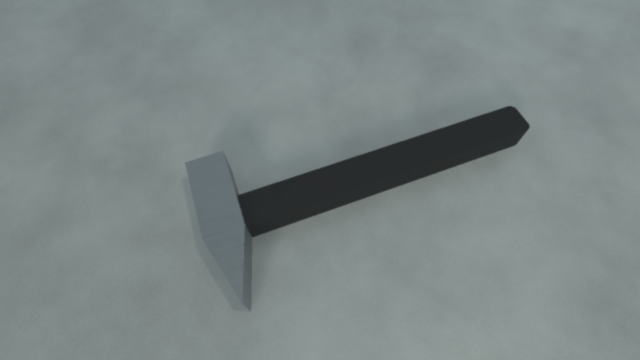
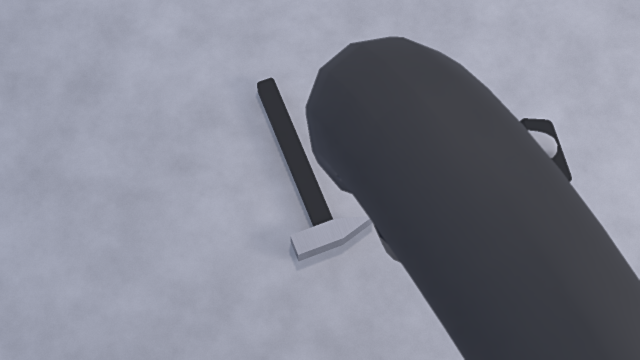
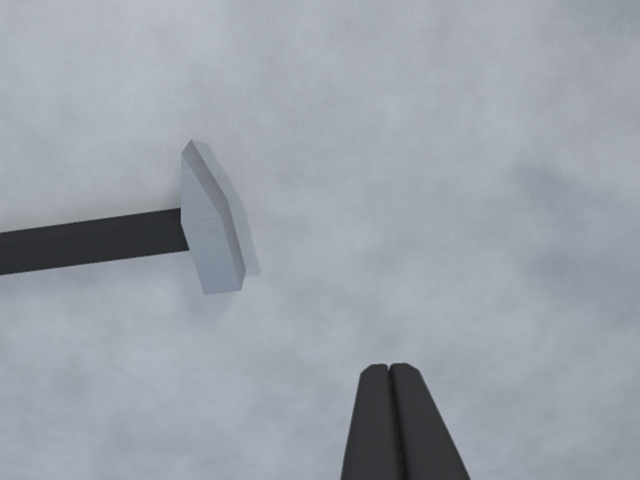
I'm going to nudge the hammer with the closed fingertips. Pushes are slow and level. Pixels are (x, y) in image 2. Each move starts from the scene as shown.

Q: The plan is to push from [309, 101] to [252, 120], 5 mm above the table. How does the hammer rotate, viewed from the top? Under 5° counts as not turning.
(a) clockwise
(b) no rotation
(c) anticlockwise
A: c

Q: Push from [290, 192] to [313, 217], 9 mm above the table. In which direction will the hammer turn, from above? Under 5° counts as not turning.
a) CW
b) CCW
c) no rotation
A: a

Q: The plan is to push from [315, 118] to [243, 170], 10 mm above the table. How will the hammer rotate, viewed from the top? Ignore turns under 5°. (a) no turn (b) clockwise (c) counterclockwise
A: c

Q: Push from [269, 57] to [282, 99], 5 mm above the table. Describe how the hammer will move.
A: It slides along with almost no turn.

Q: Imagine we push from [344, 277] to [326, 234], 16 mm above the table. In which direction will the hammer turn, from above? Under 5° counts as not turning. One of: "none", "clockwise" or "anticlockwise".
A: none
